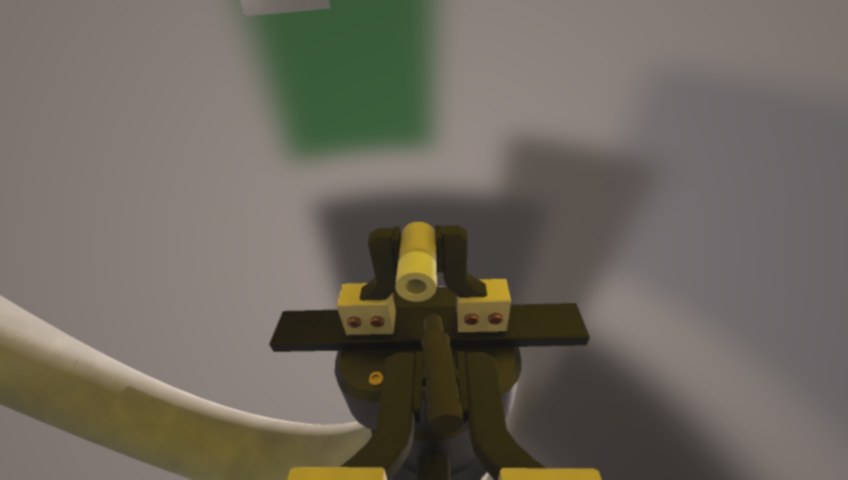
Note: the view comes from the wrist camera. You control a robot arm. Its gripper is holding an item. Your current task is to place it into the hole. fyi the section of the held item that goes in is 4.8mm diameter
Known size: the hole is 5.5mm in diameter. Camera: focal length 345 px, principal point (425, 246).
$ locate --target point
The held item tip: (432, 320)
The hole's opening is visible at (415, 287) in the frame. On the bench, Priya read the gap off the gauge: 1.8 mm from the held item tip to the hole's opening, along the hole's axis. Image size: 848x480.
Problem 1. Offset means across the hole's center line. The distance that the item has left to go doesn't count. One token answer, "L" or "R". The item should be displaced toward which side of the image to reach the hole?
L
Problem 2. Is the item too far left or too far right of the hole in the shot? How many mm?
Right, 4.7 mm
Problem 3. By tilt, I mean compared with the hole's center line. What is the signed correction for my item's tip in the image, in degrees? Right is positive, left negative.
5°
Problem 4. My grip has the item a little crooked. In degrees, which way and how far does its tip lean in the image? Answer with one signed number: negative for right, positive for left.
5°
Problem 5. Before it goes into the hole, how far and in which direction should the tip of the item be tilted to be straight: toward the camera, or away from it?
7° toward the camera
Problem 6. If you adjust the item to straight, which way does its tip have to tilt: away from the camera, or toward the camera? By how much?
Toward the camera, 7 degrees
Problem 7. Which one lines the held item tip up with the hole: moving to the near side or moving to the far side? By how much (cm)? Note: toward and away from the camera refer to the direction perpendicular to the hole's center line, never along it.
1.06 cm to the near side
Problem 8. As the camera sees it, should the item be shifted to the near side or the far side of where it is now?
the near side
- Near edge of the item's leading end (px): (432, 313)
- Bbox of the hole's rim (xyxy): [405, 279, 426, 294]
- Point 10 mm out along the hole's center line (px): (414, 318)
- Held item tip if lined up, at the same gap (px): (415, 292)
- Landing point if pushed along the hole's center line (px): (432, 315)
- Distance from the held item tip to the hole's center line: 1.15 cm
